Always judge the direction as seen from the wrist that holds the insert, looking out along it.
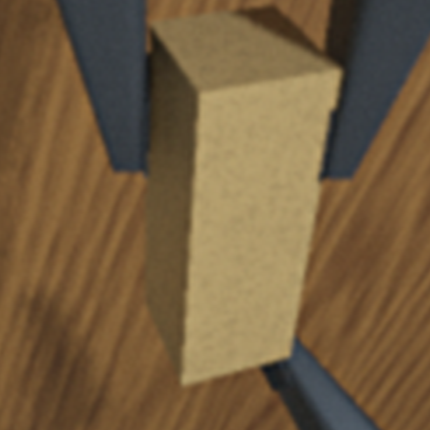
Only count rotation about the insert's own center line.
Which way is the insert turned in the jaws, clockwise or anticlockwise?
Anticlockwise
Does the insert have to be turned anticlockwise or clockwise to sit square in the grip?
Clockwise
